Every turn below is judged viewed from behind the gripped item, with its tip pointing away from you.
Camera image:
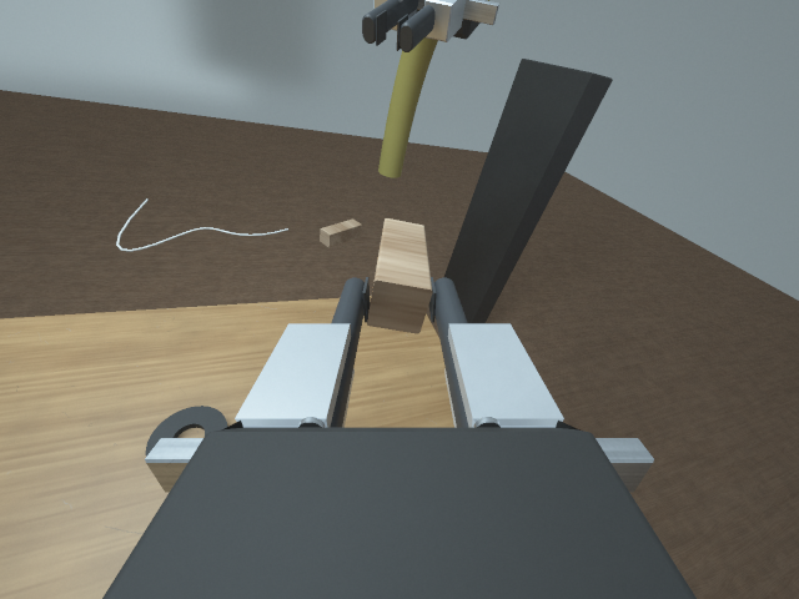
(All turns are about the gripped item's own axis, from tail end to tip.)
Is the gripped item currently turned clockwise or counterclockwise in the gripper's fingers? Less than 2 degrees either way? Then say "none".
clockwise
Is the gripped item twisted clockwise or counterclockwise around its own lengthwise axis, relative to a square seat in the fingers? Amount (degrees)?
clockwise, 11 degrees
